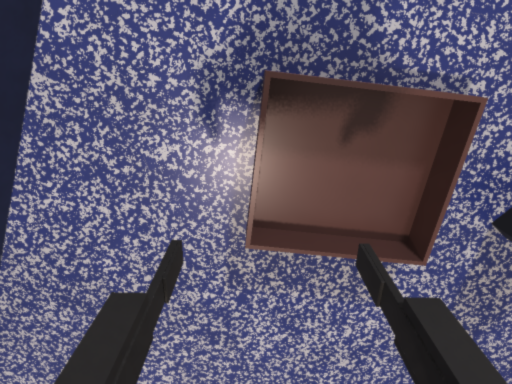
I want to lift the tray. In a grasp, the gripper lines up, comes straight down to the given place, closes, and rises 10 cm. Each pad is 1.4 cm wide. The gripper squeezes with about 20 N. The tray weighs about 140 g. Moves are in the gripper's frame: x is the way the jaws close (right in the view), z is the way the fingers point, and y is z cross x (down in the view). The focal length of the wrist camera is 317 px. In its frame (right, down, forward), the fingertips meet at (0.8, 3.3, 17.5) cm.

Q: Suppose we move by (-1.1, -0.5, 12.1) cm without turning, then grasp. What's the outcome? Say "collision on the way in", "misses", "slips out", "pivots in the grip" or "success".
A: success
